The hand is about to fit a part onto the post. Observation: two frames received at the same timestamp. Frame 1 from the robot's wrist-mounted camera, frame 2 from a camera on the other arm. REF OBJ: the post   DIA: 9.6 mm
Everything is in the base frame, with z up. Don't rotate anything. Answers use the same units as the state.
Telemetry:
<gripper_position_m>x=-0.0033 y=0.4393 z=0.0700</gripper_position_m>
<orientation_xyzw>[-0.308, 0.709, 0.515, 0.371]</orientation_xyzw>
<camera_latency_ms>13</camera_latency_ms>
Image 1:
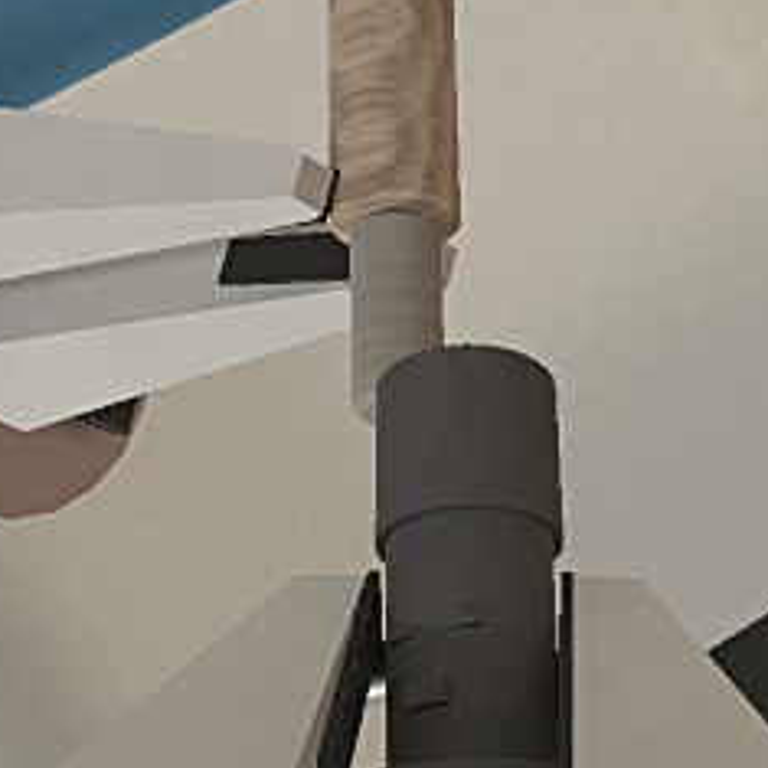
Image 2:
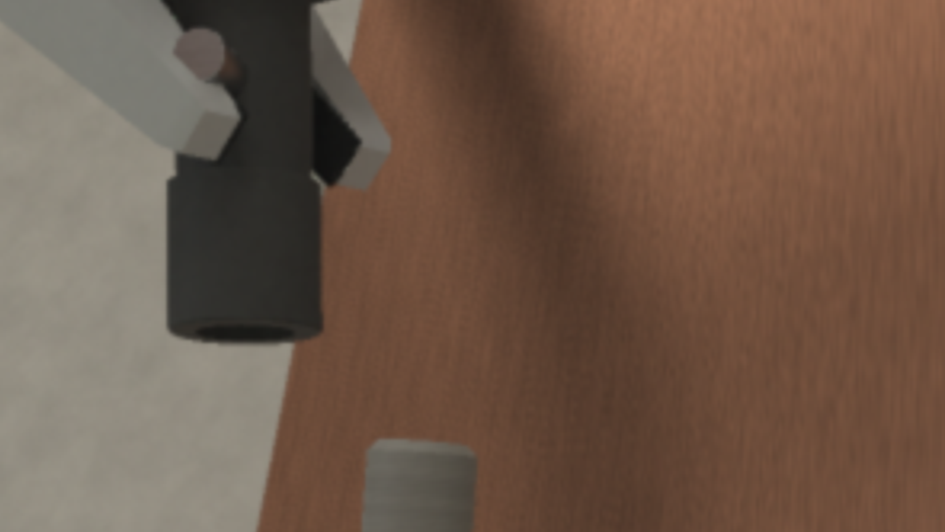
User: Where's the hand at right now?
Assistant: x=-0.0033 y=0.4393 z=0.0700
